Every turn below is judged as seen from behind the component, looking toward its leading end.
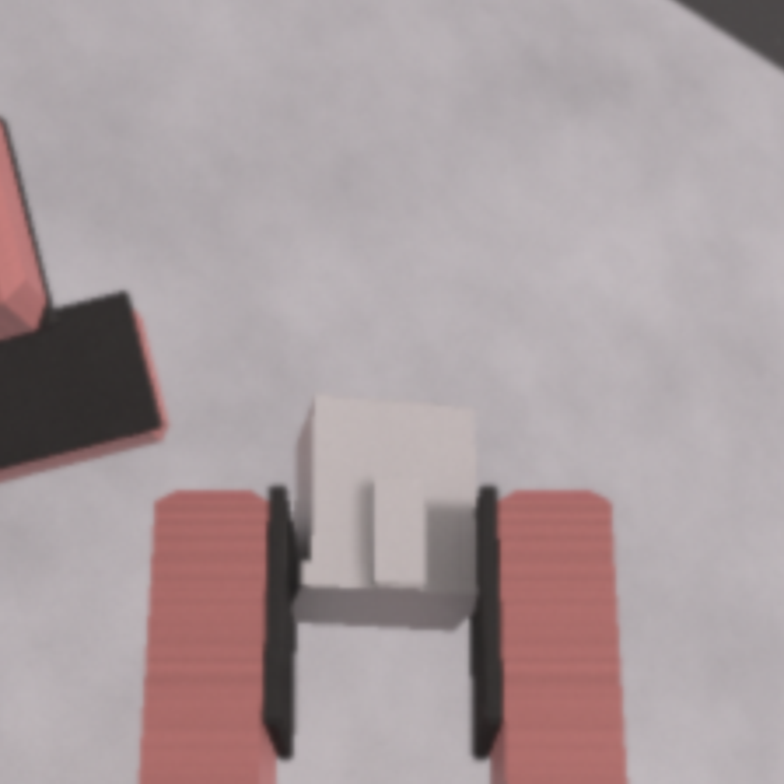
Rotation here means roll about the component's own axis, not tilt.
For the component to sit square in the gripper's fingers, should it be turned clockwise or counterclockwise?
Counterclockwise
